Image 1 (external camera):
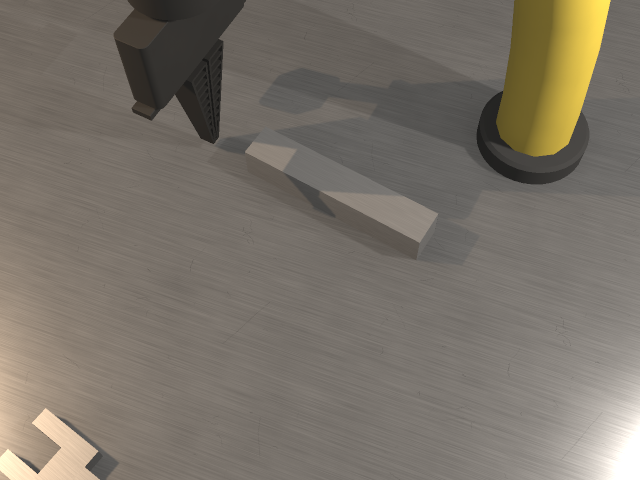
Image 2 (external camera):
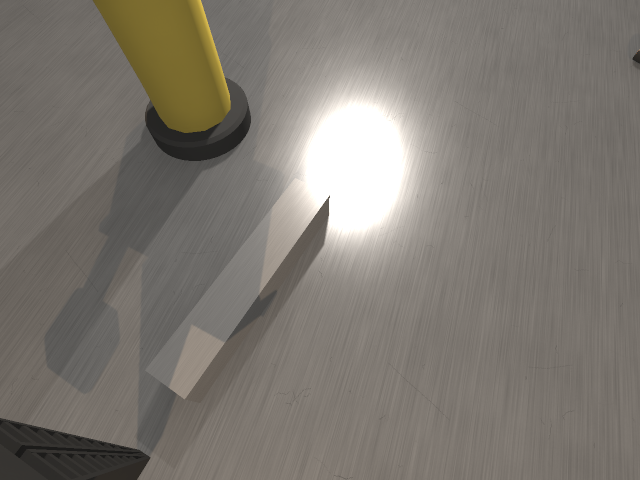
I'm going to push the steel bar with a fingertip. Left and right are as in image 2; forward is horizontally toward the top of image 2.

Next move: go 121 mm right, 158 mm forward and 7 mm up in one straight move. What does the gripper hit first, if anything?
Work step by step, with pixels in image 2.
Path of the gripper's tip: [137, 465] to [346, 214]
Height above the table: 11 mm to 17 mm
After 34 mm, a finger hits the steel bar at [184, 399].
Answer: The steel bar
